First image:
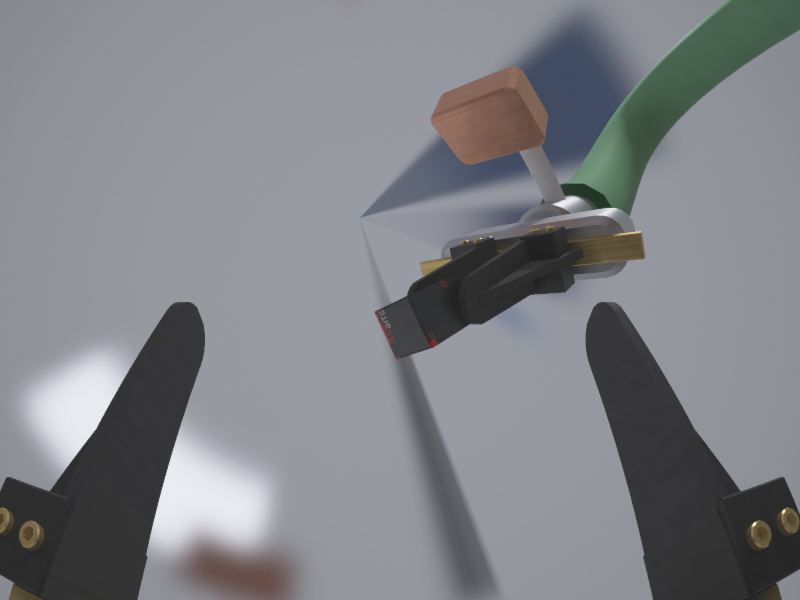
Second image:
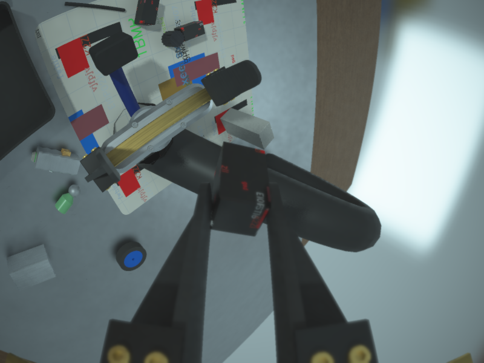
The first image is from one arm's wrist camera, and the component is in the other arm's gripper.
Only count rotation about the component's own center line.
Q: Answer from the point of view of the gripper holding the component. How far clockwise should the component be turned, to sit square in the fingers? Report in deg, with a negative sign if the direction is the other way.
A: -15.3

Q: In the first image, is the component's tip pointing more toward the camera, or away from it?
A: toward

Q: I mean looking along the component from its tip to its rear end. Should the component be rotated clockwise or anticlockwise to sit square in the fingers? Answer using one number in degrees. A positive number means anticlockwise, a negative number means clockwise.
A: -15.3

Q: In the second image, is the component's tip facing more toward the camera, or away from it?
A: away

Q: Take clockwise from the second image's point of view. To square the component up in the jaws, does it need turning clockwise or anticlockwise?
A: anticlockwise
